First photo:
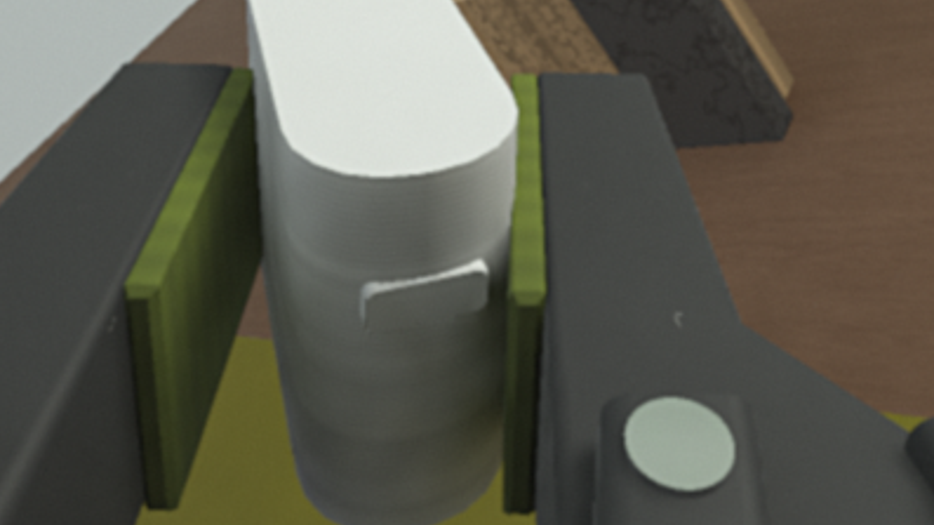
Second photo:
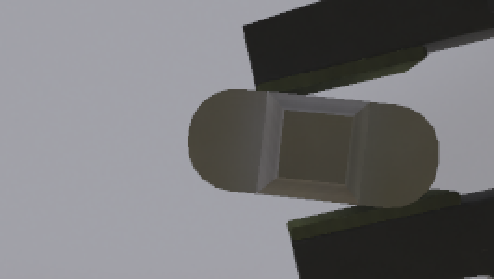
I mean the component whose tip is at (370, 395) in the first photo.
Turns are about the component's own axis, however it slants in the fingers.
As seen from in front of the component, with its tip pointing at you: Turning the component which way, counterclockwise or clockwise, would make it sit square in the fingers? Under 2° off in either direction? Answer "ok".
counterclockwise
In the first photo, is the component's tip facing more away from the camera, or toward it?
away
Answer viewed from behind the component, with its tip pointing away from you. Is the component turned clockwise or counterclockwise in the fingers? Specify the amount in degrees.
19° counterclockwise
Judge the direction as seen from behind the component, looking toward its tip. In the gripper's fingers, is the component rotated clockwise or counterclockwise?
counterclockwise
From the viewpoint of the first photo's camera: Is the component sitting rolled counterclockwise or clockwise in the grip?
counterclockwise
